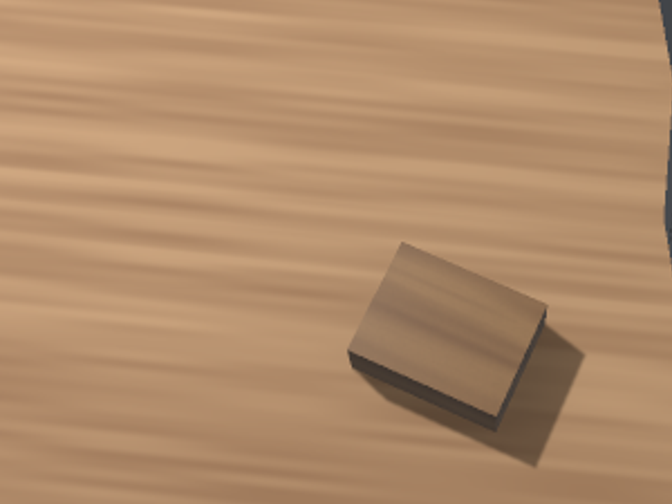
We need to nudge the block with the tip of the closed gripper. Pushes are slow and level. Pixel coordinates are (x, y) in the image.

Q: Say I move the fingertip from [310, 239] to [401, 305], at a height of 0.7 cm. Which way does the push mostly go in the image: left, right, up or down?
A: right

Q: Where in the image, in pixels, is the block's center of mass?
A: [448, 336]

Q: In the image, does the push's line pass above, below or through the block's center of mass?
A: Through it

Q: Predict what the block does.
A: It slides along with almost no turn.
